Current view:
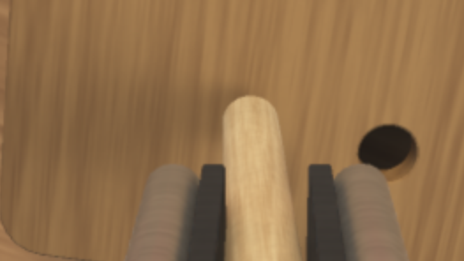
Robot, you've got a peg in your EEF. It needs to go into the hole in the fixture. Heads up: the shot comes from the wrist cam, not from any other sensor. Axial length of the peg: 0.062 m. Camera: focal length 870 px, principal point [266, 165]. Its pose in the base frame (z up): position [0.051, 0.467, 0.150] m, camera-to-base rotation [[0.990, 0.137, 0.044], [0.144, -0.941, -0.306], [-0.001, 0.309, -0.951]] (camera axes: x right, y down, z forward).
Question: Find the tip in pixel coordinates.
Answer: [250, 122]
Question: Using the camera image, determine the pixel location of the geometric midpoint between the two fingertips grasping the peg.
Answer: [266, 247]
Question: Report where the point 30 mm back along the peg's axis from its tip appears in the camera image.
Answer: [260, 230]
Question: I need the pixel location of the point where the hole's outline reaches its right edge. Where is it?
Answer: [417, 148]
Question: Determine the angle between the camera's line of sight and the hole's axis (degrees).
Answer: 19°
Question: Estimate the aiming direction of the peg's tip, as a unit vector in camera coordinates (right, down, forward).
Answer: [-0.05, -0.40, 0.91]
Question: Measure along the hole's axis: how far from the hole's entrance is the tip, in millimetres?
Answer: 3.1 mm
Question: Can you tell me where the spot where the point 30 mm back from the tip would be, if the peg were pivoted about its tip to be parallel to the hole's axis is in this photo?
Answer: [244, 202]
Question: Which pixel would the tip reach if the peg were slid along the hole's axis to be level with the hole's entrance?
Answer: [250, 116]
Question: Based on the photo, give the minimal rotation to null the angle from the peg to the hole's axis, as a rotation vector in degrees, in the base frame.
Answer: [-5, -4, 0]
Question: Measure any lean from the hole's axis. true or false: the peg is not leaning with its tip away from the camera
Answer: true
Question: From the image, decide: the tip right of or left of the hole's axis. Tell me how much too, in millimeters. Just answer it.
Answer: left, 17.0 mm
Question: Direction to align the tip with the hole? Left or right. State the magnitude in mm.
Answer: right, 17.0 mm
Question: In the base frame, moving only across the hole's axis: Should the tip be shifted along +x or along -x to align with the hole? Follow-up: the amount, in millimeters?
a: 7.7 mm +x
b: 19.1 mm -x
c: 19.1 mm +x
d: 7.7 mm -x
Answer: c
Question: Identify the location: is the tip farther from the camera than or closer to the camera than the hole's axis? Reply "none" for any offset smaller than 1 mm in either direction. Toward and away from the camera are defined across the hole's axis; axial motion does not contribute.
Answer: closer
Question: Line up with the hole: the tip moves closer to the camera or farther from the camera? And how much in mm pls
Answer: farther, 9.2 mm
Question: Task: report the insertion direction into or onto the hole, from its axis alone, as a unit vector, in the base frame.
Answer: [0.00, 0.00, -1.00]
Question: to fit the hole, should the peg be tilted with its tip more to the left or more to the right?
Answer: right
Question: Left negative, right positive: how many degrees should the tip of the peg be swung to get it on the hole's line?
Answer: 2°
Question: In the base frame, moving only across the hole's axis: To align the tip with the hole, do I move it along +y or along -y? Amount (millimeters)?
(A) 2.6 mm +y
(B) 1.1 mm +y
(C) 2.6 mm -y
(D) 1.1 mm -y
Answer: C
